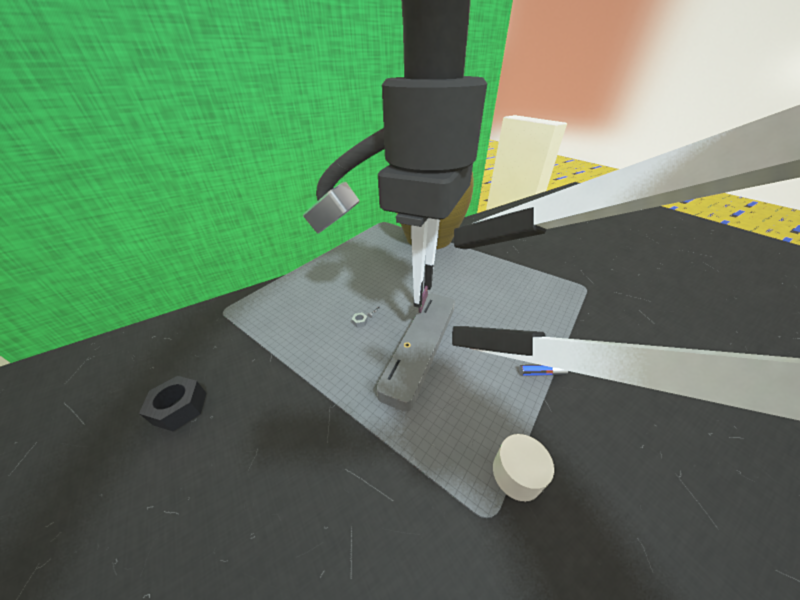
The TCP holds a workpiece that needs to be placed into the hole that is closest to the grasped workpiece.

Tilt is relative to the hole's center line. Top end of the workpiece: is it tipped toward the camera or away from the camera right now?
toward

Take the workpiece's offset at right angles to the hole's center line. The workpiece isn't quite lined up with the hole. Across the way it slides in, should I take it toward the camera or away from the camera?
away

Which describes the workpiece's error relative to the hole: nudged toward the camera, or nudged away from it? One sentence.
It's nudged toward the camera.

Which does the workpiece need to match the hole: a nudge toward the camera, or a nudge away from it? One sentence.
It needs a nudge away from the camera.

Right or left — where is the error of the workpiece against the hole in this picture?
Left

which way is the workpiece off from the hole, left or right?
left

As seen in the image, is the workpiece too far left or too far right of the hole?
Too far left
